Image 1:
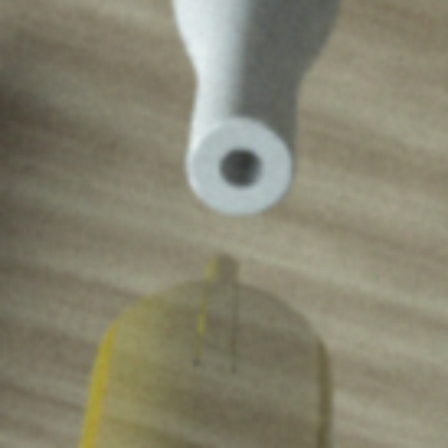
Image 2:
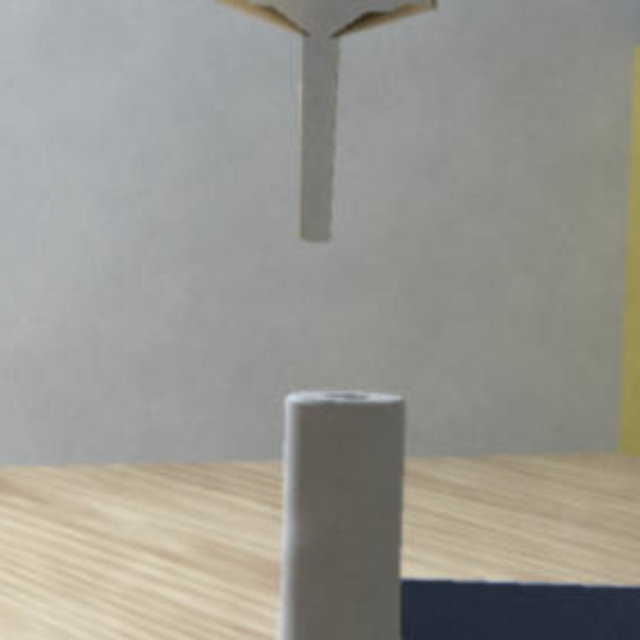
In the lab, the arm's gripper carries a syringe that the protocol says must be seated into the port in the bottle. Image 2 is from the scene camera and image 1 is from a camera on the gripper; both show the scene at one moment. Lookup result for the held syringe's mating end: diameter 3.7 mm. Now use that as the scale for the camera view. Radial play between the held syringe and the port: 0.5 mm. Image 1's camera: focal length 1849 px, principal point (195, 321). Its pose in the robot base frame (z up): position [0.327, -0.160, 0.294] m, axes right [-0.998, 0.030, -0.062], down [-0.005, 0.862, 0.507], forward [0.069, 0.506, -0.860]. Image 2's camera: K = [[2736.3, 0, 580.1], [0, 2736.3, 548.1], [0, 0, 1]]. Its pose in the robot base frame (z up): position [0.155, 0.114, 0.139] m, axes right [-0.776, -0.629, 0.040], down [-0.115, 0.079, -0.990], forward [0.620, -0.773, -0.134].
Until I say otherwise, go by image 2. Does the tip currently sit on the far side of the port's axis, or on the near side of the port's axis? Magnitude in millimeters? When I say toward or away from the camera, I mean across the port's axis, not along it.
1.8 mm to the near side
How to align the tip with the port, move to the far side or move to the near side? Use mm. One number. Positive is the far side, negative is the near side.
1.8
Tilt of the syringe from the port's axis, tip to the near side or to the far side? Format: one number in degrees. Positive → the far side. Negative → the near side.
0.5
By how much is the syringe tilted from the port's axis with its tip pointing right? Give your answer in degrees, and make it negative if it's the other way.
-0.2
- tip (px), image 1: (223, 266)
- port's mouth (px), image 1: (241, 168)
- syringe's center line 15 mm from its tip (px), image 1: (216, 344)
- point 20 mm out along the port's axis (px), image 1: (232, 259)
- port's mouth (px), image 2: (346, 396)
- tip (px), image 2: (314, 240)
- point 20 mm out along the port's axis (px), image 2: (352, 184)
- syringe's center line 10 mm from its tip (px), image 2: (317, 132)
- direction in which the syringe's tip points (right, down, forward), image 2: [-0.04, 0.99, 0.14]
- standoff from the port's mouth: 14.7 mm
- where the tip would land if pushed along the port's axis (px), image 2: (309, 396)
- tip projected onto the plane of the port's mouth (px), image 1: (230, 199)
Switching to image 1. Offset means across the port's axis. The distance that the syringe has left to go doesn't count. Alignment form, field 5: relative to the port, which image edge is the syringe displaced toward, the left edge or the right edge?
Left edge
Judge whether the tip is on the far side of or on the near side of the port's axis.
far side
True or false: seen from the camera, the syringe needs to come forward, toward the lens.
True
